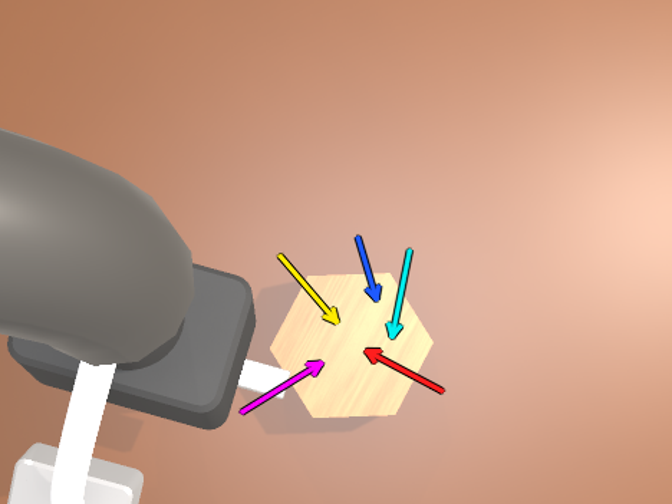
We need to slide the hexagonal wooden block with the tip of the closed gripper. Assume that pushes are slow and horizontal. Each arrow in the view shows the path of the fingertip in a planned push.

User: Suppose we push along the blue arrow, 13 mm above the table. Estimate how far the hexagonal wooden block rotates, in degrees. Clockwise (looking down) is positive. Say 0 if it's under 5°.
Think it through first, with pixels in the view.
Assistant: The push goes from (357, 237) to (376, 298).
In the view, it goes mostly down.
The center of mass is at (352, 344).
The push's line passes right of the center of mass.
Pushing down, right of the center of mass, turns it clockwise.
Answer: 19
